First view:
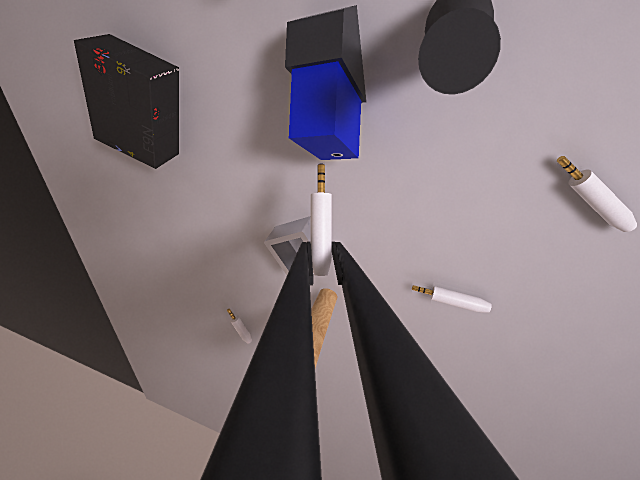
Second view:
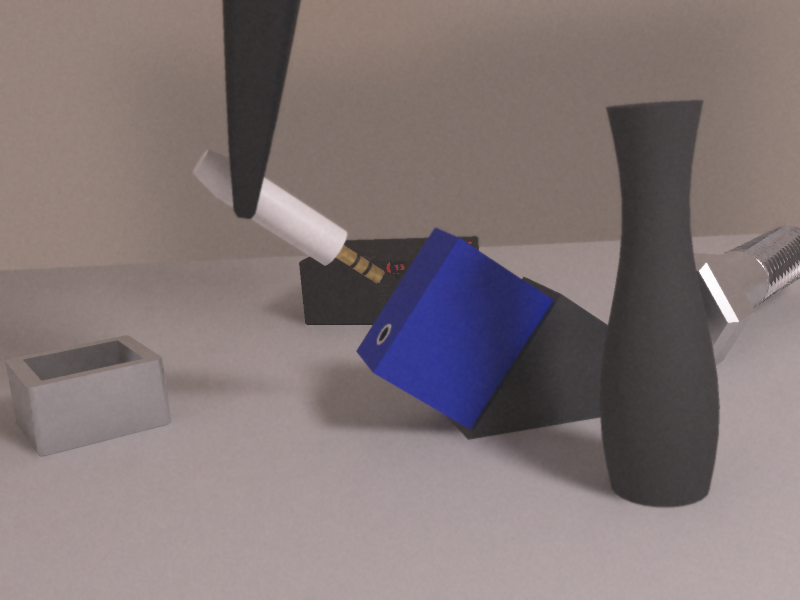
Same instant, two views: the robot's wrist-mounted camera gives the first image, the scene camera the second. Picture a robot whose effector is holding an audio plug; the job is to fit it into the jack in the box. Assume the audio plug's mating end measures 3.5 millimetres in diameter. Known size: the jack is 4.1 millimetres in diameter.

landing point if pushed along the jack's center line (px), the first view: (321, 149)
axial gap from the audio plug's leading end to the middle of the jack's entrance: 7 mm
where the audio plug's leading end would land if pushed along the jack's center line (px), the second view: (404, 292)
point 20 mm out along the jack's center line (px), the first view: (335, 195)
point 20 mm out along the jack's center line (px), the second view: (314, 292)
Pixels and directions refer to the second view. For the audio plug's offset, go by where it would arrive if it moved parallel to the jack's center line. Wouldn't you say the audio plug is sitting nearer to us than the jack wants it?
No
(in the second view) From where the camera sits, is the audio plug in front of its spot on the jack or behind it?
behind
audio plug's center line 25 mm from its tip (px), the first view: (321, 218)
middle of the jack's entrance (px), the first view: (337, 154)
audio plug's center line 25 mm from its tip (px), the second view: (296, 223)
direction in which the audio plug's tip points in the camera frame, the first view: [0.00, -1.00, 0.03]
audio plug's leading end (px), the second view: (381, 278)
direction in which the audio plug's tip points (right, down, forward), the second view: [0.78, 0.50, 0.36]
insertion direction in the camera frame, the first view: [0.05, -1.00, -0.01]
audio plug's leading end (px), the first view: (321, 164)
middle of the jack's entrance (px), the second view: (383, 334)
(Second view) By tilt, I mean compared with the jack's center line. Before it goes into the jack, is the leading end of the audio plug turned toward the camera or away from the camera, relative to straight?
away
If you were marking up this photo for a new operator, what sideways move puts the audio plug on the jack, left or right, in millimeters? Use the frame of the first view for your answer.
Right, 7 mm
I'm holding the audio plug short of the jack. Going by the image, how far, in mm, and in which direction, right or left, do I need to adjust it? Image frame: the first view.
7 mm, right
